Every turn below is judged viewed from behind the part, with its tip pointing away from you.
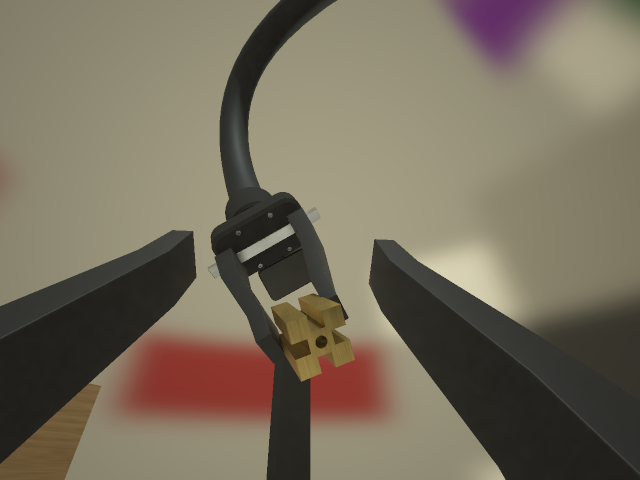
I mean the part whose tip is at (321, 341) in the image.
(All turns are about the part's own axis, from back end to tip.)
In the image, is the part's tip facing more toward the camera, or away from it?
toward

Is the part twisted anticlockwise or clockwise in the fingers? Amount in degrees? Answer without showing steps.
anticlockwise, 15°
